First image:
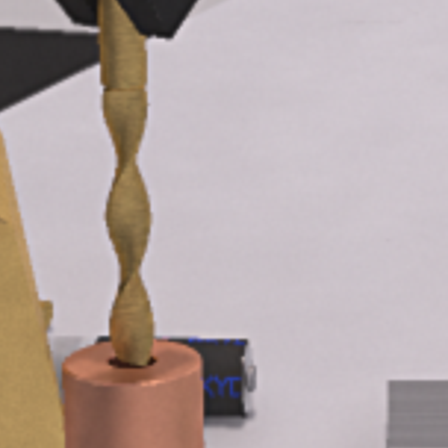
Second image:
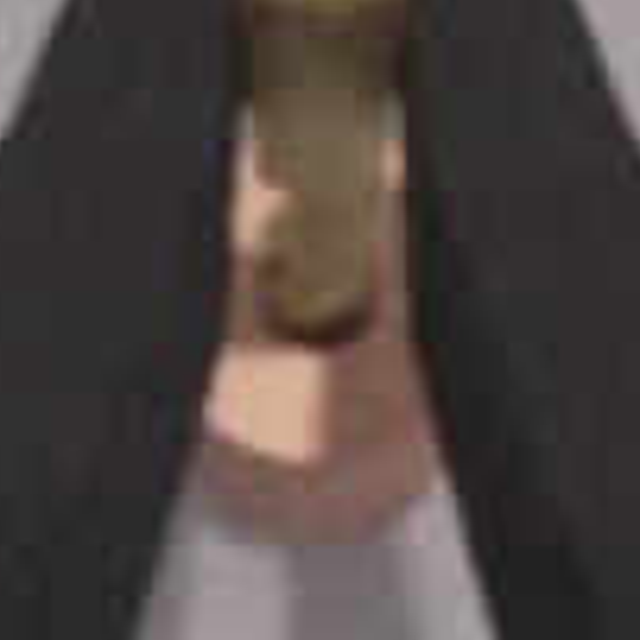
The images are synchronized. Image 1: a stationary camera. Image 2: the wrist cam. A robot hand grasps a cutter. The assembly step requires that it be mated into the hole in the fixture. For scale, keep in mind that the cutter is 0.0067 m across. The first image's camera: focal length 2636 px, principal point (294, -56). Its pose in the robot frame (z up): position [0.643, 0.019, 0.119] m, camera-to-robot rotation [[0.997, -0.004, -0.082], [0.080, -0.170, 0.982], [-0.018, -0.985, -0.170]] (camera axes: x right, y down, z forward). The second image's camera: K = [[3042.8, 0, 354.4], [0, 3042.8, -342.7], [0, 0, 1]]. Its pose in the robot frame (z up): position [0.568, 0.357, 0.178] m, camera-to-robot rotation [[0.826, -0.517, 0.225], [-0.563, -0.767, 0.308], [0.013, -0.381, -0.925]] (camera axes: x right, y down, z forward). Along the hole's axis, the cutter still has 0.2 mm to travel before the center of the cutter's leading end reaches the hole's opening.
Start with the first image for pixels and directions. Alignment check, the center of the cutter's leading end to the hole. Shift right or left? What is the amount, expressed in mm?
Left, 0.1 mm
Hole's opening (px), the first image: (132, 360)
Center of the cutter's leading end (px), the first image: (132, 359)
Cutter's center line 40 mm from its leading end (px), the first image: (124, 92)
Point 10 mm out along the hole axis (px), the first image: (130, 294)
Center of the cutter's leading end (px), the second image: (318, 291)
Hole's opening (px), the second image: (318, 292)
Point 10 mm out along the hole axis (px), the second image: (318, 260)
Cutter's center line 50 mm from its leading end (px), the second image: (321, 82)
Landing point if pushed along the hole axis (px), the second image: (318, 292)
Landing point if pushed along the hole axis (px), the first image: (132, 360)
